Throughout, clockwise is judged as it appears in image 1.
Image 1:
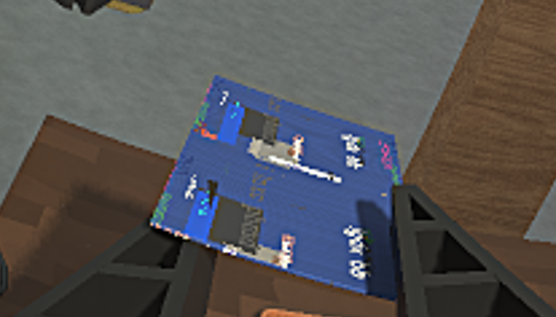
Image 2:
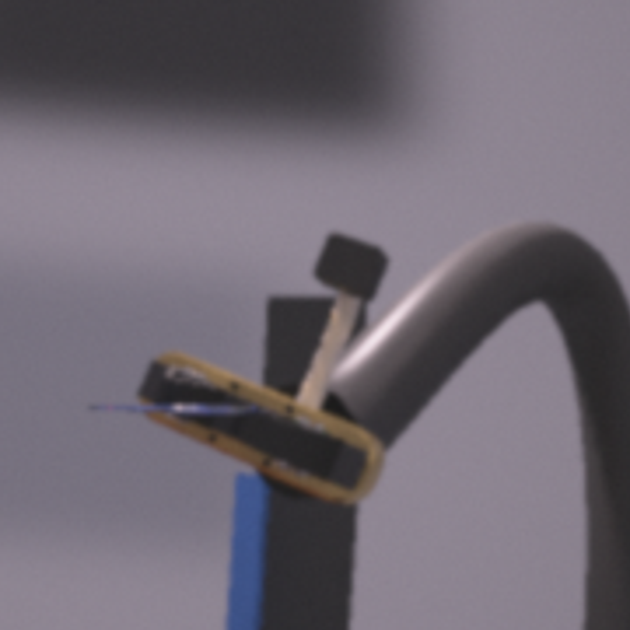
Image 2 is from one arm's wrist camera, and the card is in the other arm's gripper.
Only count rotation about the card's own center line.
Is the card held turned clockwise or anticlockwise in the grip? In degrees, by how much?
Clockwise, 20°
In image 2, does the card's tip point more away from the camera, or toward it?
Toward
